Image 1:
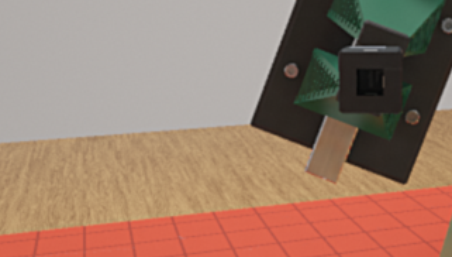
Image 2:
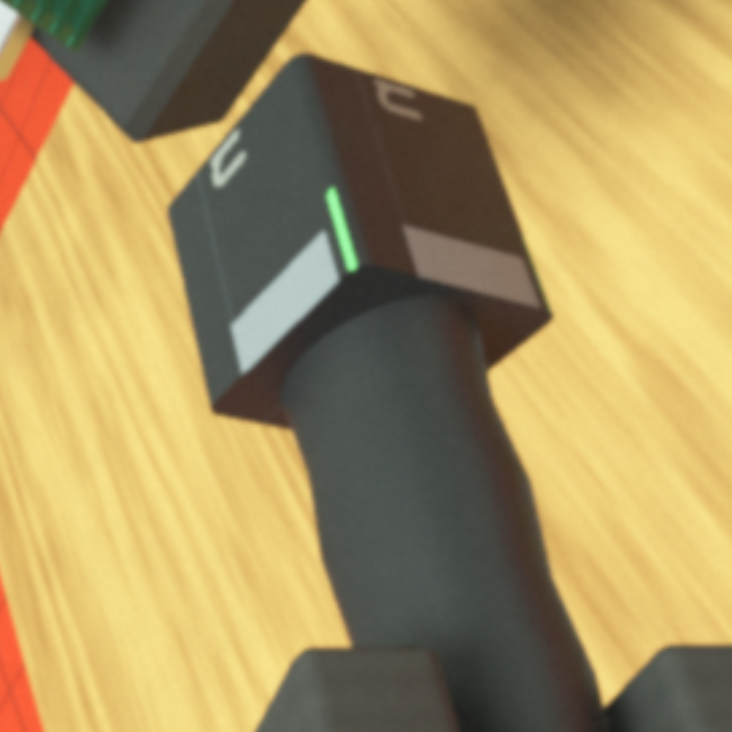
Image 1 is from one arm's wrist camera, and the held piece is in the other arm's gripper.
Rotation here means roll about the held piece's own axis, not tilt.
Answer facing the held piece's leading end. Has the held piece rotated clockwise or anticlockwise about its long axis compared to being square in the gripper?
Anticlockwise

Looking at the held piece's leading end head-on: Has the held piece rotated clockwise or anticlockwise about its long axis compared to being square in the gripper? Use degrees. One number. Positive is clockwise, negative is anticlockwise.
-21

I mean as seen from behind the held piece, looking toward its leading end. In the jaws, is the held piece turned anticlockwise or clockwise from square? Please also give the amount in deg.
21° clockwise

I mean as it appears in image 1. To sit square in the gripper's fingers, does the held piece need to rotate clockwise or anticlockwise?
Clockwise
